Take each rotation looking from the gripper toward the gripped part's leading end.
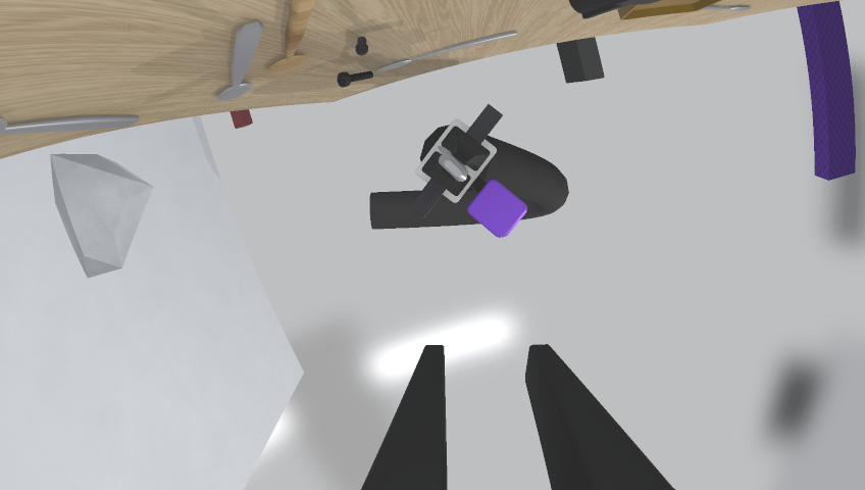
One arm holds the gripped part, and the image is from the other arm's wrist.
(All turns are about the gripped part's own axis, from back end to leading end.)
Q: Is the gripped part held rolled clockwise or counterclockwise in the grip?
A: counterclockwise
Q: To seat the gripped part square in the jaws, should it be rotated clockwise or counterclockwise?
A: clockwise
